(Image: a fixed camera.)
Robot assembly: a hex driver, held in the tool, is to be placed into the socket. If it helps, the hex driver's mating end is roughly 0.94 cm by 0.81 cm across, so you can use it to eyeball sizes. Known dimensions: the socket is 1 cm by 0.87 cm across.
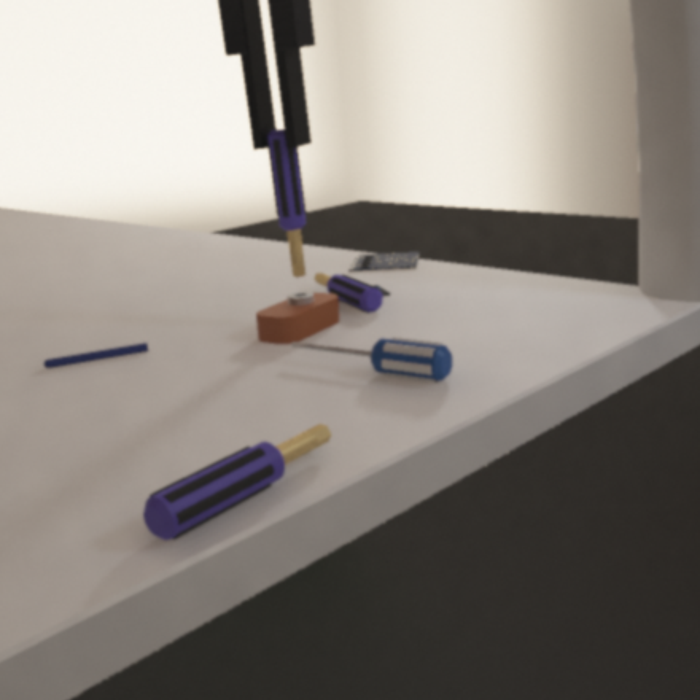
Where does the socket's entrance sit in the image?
(300, 294)

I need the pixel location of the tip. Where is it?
(299, 275)

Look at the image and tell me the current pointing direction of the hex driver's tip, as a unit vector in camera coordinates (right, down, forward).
[0.11, 0.94, 0.31]

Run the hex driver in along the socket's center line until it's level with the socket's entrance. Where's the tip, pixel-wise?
(301, 294)

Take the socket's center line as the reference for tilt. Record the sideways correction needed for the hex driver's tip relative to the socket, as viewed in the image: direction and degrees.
Left, 2°

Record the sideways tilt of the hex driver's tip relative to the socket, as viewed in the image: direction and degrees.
Right, 2°

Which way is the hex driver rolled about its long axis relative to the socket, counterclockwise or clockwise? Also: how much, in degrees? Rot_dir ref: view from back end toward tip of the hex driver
Can't tell exactly from this view: probably between 9 degrees clockwise and 46 degrees counterclockwise. A closer look or another angle would help.

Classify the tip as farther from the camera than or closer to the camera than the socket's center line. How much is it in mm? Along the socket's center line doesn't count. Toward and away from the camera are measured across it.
Can't tell exactly from this view: somewhere between 12 mm closer and 8 mm farther. I'd look again from closer, or from another side.
